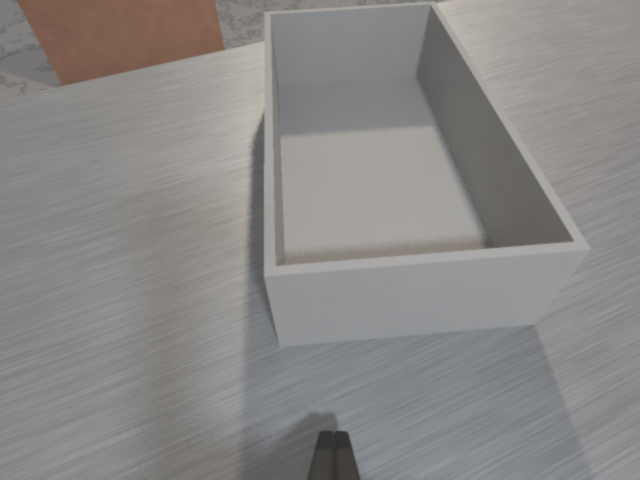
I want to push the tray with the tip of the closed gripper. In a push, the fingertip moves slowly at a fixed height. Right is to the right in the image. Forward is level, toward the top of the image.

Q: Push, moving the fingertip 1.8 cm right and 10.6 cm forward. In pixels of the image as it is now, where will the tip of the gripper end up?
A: [365, 214]

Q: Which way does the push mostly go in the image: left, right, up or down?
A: up

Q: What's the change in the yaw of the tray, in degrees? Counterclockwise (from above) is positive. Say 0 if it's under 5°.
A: 0
